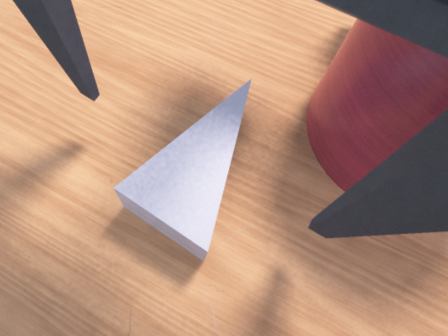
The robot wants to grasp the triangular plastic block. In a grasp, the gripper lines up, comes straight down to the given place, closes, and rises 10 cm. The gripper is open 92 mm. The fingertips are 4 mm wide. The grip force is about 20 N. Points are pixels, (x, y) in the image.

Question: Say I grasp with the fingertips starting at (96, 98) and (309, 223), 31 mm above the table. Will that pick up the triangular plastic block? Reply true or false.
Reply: false
